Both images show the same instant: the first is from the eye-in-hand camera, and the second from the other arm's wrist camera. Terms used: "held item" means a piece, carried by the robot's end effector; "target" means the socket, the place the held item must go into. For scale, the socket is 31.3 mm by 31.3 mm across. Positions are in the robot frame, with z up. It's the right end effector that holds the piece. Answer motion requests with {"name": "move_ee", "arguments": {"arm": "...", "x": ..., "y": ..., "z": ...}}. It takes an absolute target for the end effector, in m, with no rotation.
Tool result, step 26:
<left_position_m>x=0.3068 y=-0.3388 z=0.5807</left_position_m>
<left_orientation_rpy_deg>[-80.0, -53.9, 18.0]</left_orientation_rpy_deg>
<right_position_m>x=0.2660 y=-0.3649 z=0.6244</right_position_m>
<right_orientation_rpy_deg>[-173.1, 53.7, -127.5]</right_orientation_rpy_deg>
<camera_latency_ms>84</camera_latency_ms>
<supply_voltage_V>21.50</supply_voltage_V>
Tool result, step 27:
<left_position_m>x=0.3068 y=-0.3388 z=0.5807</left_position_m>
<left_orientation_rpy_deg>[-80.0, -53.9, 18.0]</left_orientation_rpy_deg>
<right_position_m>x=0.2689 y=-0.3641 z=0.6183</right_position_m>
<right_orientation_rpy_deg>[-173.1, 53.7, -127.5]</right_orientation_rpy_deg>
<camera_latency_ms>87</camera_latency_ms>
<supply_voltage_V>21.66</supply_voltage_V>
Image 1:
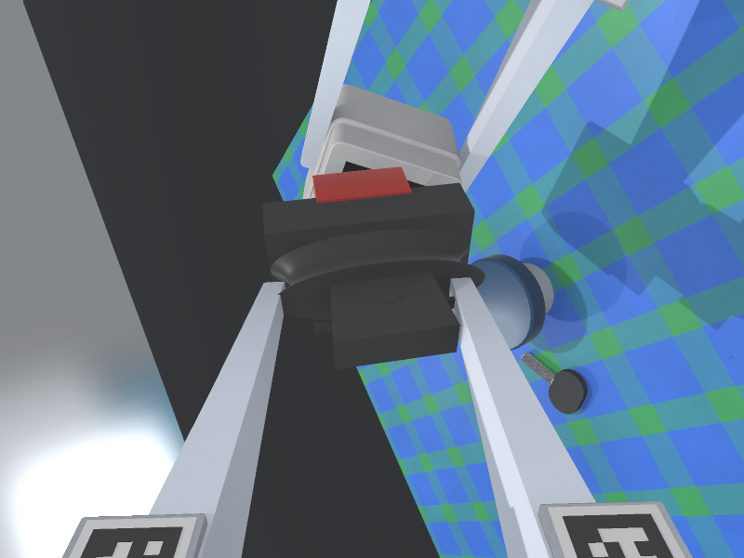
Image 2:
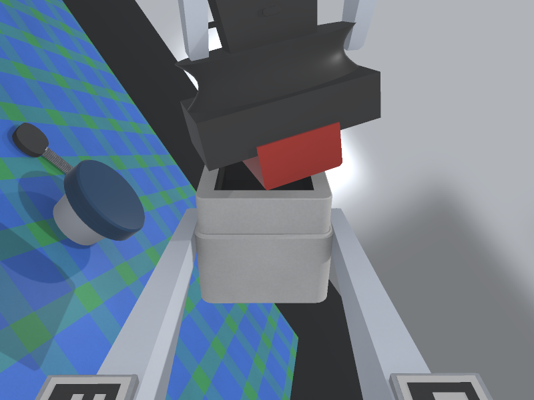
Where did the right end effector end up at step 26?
x=0.2660 y=-0.3649 z=0.6244

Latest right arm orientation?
[-173.1, 53.7, -127.5]

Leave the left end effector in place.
{"name": "move_ee", "arguments": {"arm": "left", "x": 0.3068, "y": -0.3388, "z": 0.5807}}
